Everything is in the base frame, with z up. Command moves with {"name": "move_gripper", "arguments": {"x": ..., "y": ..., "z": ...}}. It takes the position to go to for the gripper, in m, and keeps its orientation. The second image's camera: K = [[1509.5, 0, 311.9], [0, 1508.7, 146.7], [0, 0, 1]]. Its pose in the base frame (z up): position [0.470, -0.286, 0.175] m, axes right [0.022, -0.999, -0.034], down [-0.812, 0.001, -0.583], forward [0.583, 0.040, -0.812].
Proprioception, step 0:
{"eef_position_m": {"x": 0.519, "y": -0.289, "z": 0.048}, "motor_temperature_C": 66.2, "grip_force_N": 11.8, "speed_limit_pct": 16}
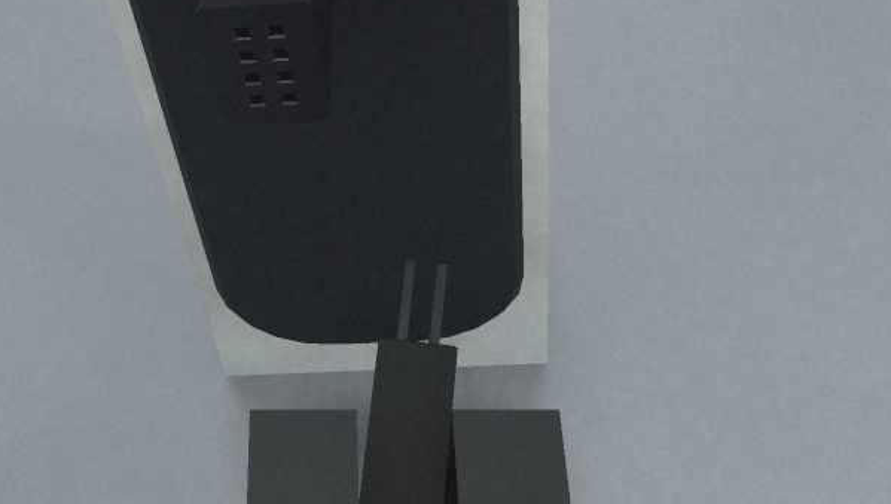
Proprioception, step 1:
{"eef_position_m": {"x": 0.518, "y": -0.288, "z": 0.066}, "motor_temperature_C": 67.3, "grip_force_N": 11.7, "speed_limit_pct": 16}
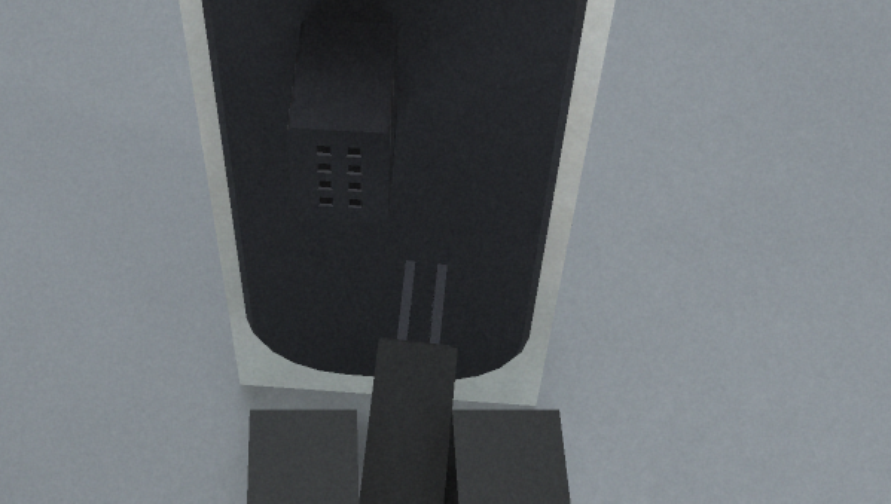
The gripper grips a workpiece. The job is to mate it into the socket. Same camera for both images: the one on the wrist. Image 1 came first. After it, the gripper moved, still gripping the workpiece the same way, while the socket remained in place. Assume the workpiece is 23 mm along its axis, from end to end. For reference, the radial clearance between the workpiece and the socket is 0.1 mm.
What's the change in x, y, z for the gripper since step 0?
{"x": -0.001, "y": 0.001, "z": 0.018}
